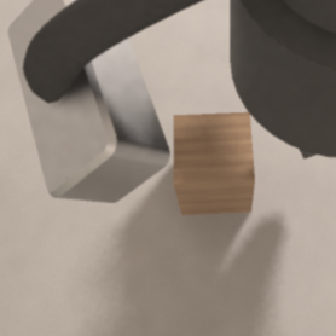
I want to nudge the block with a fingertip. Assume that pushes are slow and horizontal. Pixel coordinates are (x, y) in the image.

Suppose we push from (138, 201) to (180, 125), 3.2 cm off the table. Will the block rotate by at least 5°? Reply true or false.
true
